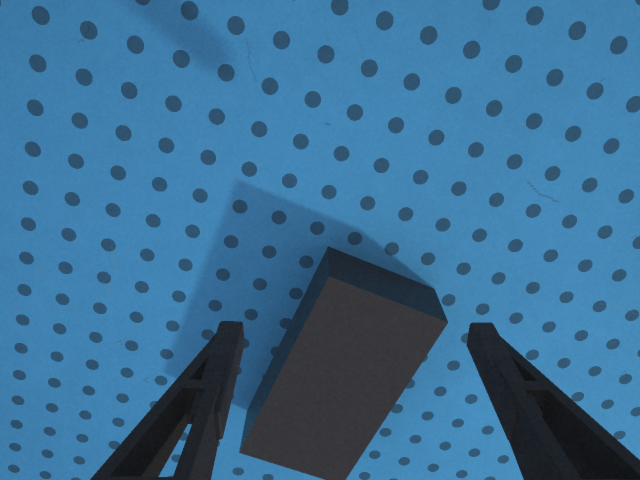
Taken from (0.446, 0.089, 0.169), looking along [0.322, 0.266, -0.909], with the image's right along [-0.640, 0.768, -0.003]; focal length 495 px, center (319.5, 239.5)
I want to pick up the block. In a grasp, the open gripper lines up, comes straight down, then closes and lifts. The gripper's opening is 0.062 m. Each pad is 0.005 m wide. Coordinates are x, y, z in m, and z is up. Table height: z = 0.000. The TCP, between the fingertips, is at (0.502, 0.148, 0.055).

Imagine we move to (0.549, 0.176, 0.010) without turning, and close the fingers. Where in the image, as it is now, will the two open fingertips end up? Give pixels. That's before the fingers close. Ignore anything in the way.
(247, 377) and (400, 378)

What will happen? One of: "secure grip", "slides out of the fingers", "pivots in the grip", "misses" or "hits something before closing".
secure grip
